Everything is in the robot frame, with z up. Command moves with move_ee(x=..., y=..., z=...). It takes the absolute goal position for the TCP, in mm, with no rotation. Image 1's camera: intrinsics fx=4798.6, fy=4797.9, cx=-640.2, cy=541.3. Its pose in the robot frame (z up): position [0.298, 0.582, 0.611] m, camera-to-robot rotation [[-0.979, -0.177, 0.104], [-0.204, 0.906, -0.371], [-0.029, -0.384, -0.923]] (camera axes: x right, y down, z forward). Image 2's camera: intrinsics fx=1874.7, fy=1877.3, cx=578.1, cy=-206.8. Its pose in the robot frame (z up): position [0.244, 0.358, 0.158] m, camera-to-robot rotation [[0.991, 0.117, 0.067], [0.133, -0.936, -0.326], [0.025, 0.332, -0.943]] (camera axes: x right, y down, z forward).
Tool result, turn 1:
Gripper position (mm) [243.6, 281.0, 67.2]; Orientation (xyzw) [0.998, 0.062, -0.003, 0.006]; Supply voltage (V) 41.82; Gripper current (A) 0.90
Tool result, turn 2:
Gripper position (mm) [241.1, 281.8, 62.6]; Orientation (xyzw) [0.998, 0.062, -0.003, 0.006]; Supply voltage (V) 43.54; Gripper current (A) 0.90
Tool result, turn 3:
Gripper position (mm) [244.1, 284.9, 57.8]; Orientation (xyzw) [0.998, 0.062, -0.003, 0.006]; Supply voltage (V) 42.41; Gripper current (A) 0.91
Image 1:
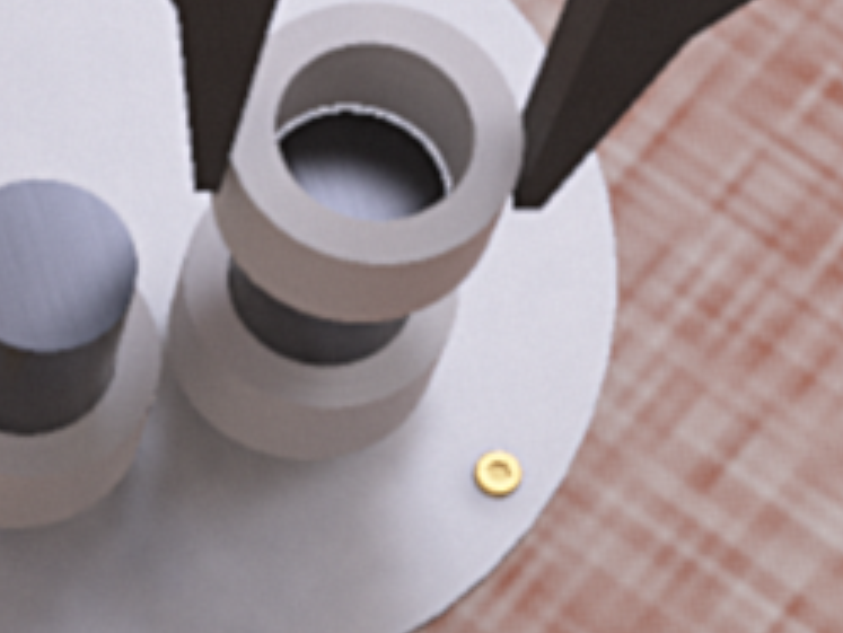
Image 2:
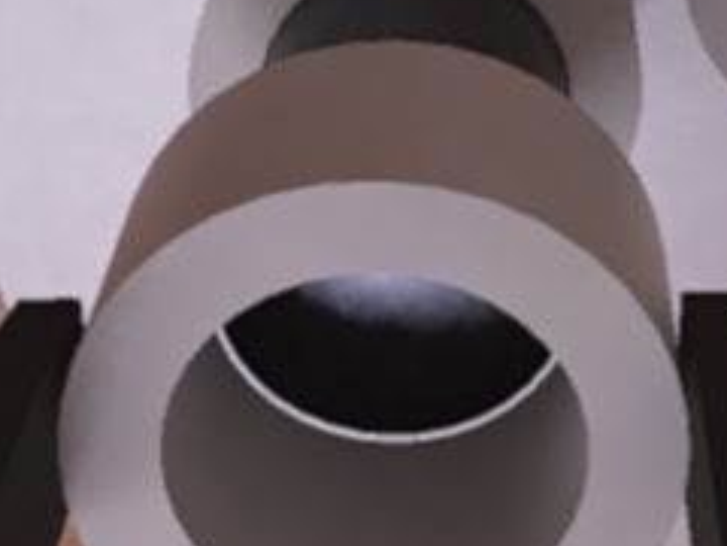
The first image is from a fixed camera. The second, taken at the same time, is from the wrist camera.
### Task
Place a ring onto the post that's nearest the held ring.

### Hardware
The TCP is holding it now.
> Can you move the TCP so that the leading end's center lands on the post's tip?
move_ee(x=244.1, y=284.7, z=57.4)
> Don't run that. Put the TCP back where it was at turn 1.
move_ee(x=243.6, y=281.0, z=67.2)
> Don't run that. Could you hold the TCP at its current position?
move_ee(x=244.1, y=284.9, z=57.8)
